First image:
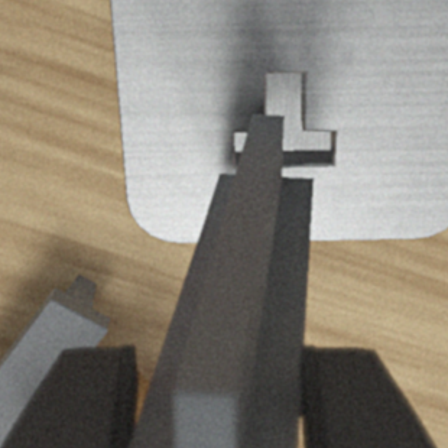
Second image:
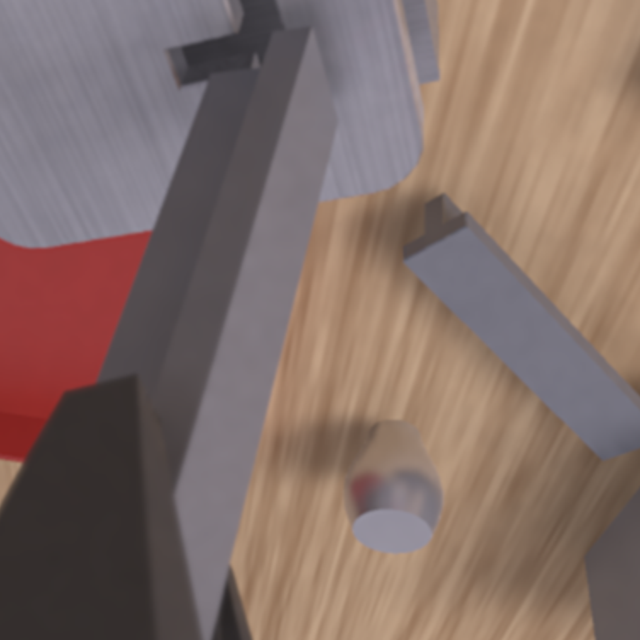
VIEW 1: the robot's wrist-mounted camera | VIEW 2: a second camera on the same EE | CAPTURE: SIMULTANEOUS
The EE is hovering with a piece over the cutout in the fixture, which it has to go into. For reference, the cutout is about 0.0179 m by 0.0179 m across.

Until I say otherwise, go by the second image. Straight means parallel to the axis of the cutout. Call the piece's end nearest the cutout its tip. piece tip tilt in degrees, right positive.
4
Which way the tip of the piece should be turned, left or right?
It should be turned to the left.
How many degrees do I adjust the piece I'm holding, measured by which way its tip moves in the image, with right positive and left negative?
-4°
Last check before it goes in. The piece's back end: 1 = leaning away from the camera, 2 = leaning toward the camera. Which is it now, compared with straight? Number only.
1
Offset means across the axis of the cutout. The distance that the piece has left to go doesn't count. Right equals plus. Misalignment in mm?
6.8 mm
